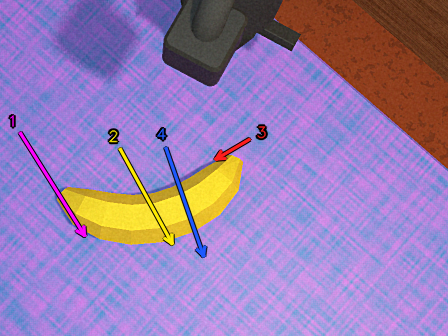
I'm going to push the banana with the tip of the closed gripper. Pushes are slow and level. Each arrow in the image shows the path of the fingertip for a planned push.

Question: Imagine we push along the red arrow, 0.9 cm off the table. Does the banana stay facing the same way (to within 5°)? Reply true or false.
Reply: true
